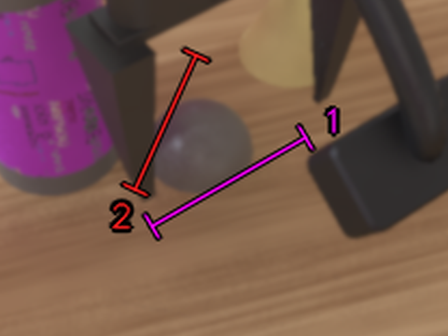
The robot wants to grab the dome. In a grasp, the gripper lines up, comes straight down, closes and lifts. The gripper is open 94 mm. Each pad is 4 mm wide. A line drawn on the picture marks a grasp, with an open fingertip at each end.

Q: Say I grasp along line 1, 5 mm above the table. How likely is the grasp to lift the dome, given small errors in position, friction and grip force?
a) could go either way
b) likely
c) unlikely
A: c
